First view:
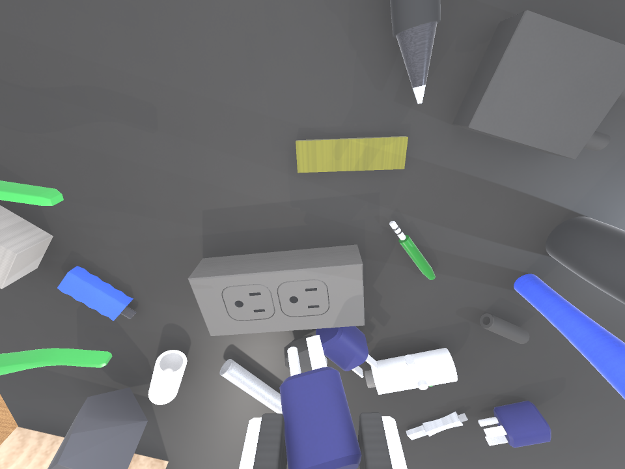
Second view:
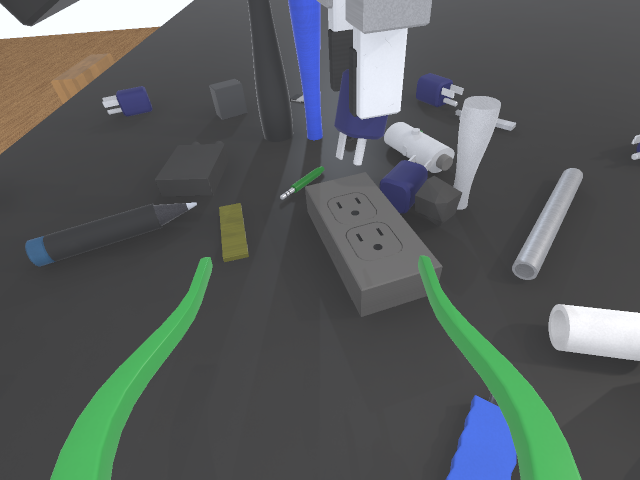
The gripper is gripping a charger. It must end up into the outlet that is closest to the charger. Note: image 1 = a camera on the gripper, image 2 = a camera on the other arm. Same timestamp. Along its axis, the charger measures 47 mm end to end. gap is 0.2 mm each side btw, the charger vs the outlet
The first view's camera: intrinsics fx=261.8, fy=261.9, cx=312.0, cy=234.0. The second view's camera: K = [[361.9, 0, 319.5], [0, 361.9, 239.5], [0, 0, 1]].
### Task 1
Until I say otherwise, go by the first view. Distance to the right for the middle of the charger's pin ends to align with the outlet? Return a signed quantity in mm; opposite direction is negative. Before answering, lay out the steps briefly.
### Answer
Tip at (304, 345), outlet at (303, 299)
Gap along the axis ≈ 31.8 mm
Pushed straight in, it lands at (306, 300)
Its miss has a component of 2.8 px to the right
Scale that way ≈ 1.71 px/mm
Offset = 2.8 / 1.71 = 1.6 mm
So: -1.6
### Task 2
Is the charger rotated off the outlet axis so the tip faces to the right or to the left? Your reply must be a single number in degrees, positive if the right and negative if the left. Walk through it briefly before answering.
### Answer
Tip at (304, 345)
30 mm back along its center line: (317, 418)
If it were straight, that would be at (300, 411)
The difference has a component of 18.1 px to the right
At about 2.59 px/mm, that's 18.1 / 2.59 = 7.0 mm
Its tail end leans asin(7.0 / 30) = 13° that way, so its tip points to the left
So: -13
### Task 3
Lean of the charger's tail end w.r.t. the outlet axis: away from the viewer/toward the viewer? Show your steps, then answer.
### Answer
If it were straight, the charger would be seen about 50° from end-on
It's seen about 65° from end-on
Its tail end leans 65 - 50 = 15° away from the viewer, so its tip points toward the viewer
So: away
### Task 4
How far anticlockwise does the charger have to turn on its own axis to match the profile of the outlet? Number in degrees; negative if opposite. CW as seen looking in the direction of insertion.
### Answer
-3
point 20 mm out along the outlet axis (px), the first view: (302, 324)
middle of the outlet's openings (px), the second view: (351, 207)
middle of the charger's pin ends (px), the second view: (352, 161)
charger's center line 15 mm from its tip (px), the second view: (357, 135)
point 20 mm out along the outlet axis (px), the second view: (351, 180)
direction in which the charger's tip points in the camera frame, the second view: [-0.15, 0.88, 0.45]
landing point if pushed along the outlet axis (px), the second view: (352, 205)
